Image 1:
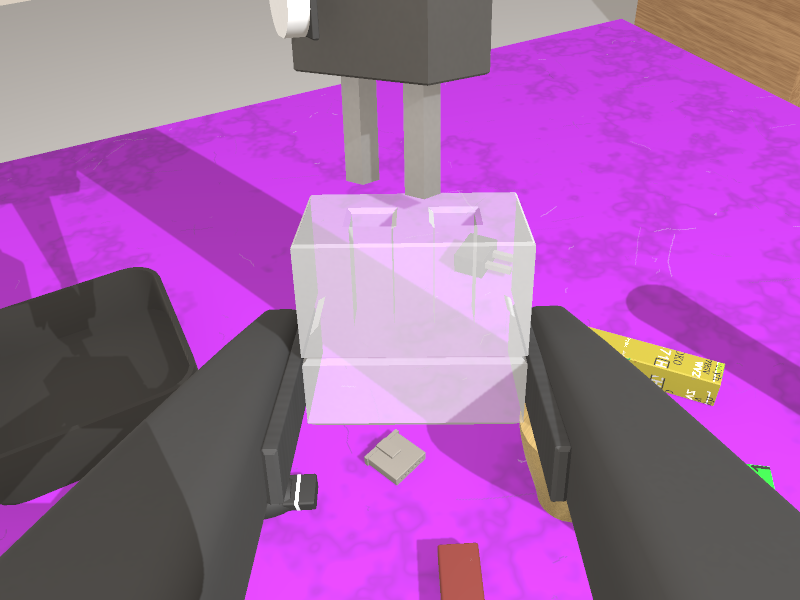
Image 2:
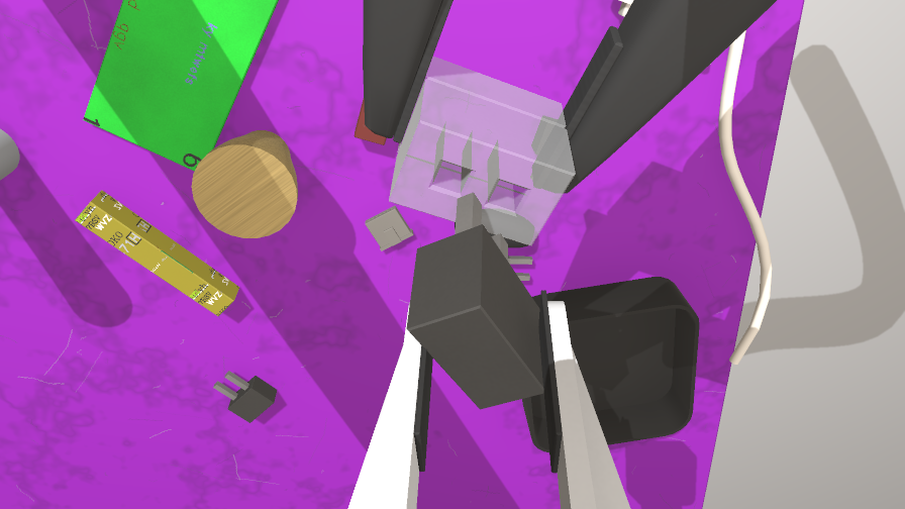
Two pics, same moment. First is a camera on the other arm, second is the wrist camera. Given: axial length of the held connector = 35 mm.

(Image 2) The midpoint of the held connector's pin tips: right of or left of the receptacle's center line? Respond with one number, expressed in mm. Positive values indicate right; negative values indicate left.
+0.7

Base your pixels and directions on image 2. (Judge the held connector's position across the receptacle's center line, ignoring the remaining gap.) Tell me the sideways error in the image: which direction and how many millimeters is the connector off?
Right, 0.7 mm

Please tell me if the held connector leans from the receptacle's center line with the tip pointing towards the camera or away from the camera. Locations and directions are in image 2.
towards

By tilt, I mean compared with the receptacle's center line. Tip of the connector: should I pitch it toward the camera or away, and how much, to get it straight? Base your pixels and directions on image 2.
Away, 3°

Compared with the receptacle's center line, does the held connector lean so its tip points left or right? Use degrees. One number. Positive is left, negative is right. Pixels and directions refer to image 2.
-1

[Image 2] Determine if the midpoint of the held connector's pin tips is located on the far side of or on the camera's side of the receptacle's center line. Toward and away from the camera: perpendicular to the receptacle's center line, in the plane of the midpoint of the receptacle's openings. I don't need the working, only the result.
far side

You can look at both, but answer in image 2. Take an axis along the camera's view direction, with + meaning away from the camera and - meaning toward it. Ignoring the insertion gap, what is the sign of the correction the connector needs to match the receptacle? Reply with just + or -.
-

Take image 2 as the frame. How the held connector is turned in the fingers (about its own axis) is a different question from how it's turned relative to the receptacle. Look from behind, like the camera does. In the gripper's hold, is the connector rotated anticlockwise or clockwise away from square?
It's rotated anticlockwise by 26 degrees.

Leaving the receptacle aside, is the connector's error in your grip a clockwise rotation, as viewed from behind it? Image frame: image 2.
No

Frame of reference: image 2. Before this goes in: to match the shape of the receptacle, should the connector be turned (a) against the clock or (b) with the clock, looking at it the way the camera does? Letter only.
a

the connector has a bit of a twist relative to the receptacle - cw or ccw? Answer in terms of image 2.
cw
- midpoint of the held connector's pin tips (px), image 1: [391, 187]
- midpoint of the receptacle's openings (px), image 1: [412, 216]
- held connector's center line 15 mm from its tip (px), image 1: [389, 82]
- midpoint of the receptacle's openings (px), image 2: [479, 189]
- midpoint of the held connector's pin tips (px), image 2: [483, 222]
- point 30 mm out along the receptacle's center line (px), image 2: [479, 295]
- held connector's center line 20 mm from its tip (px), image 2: [481, 295]
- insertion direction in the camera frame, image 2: [0.03, -0.66, 0.75]
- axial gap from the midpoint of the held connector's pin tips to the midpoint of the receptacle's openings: 2.4 mm
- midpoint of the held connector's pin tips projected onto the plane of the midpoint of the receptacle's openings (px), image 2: [483, 214]
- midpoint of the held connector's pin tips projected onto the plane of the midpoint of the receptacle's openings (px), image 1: [392, 202]

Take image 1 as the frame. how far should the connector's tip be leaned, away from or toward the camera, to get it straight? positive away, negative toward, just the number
+3°

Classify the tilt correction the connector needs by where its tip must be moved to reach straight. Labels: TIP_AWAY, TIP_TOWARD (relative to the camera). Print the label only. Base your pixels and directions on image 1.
TIP_AWAY
